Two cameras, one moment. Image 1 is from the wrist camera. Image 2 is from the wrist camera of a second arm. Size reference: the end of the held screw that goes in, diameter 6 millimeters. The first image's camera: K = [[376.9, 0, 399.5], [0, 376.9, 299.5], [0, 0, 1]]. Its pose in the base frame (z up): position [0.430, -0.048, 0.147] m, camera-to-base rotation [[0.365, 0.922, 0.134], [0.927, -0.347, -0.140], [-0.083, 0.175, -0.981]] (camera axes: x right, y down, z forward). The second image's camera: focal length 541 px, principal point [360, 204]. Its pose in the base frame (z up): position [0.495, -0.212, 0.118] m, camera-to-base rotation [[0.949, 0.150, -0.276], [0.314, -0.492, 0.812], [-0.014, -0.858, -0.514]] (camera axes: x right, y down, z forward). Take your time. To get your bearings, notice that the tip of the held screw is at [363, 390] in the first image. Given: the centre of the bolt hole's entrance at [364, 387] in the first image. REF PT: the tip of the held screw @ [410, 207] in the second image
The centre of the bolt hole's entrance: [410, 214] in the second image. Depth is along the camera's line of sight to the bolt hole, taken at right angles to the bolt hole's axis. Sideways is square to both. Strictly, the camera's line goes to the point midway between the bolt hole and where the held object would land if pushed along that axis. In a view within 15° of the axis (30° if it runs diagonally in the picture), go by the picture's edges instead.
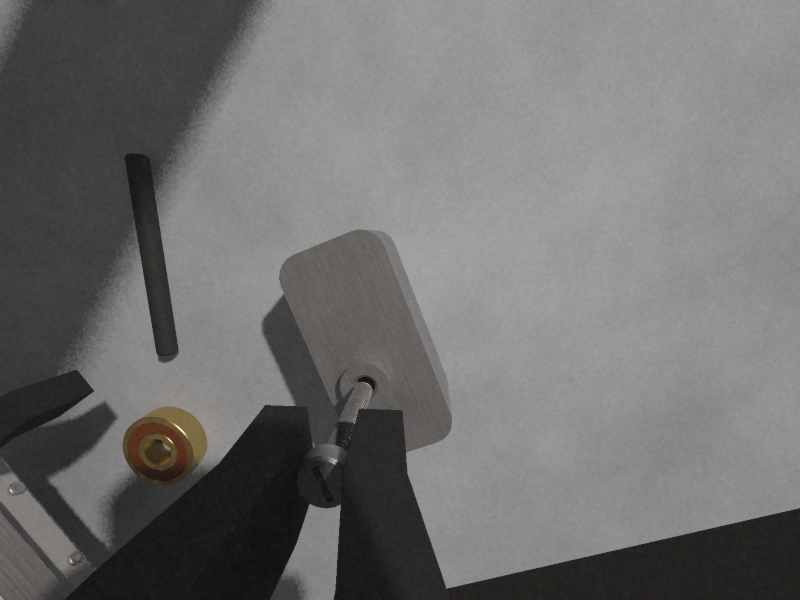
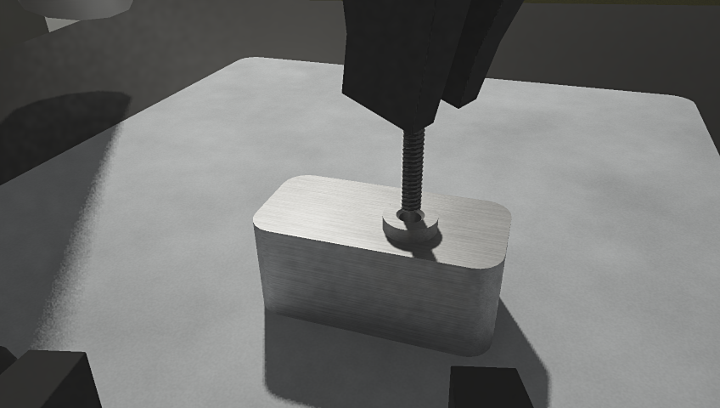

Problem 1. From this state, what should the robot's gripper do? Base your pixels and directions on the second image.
It's lined up and straight, so push it straight in.
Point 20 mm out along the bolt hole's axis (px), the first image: [351, 418]
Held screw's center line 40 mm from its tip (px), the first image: [328, 470]
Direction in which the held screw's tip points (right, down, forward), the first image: [0.08, -0.18, 0.98]
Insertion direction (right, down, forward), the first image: [0.08, -0.18, 0.98]
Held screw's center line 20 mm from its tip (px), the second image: [413, 142]
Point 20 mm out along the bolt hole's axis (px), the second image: [412, 150]
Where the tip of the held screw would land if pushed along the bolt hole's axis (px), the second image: [410, 214]
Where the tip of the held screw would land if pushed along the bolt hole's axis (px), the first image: [364, 387]

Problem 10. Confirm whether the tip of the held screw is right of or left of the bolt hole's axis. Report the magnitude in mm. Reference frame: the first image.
0 mm
